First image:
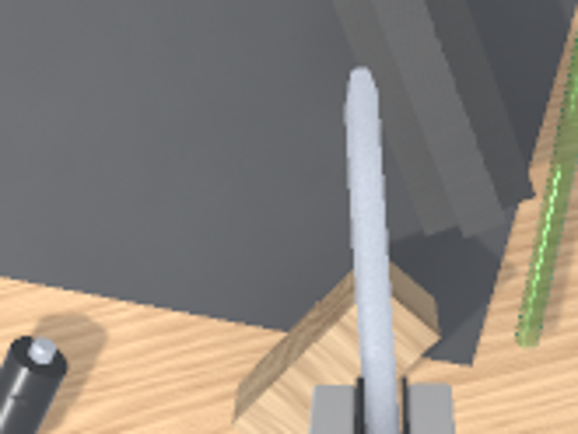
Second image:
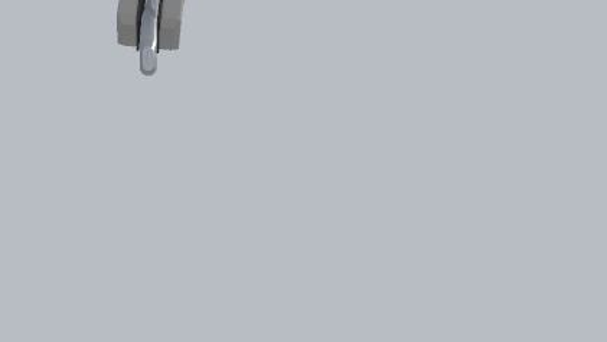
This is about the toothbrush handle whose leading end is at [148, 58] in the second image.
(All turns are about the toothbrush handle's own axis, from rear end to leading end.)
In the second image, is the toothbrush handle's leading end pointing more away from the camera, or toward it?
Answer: Toward

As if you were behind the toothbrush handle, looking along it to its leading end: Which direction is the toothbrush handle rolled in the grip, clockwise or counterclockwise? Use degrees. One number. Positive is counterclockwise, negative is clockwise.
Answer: -6
